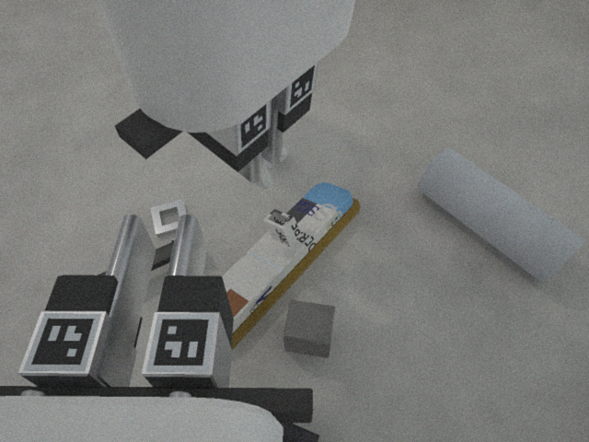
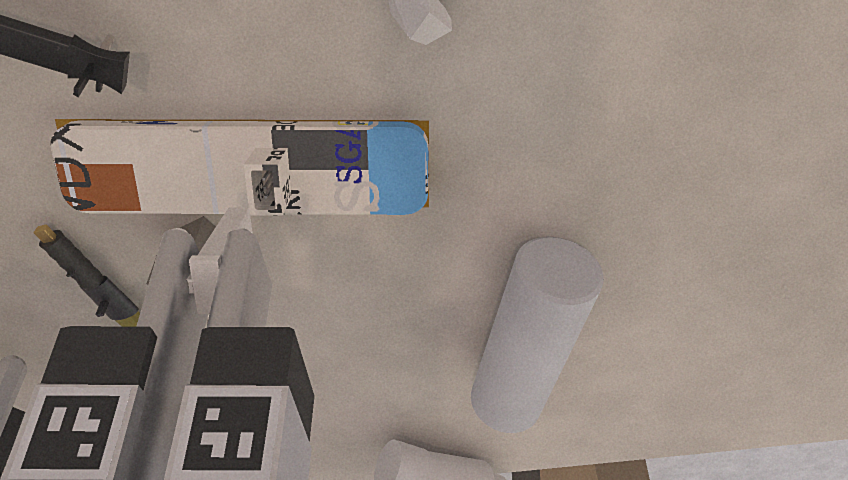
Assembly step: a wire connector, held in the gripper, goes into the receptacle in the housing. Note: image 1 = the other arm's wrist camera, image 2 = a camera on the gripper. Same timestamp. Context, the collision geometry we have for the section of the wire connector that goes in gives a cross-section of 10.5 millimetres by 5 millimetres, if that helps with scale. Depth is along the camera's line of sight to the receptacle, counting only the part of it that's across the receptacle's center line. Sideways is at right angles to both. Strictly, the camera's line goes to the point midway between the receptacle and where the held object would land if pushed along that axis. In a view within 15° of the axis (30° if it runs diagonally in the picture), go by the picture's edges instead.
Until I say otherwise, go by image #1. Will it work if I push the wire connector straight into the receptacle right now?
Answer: Yes. It's lined up and straight, so slide it straight in.
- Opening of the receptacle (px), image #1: (278, 218)
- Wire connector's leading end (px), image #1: (262, 183)
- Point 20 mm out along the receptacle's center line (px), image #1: (264, 188)
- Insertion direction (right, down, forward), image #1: [0.29, 0.69, 0.66]
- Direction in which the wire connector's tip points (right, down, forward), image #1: [0.28, 0.69, 0.66]
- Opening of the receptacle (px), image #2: (263, 190)
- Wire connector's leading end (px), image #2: (241, 228)
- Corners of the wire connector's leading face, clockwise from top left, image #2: (227, 207), (249, 207), (254, 248), (233, 248)
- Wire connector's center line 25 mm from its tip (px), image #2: (210, 281)
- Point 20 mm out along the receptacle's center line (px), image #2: (244, 222)
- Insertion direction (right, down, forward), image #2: [0.01, -0.44, 0.90]
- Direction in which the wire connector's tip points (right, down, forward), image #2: [0.01, -0.44, 0.90]
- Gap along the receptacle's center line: 23.3 mm
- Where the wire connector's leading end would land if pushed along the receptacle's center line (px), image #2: (263, 190)
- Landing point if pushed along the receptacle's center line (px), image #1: (278, 218)
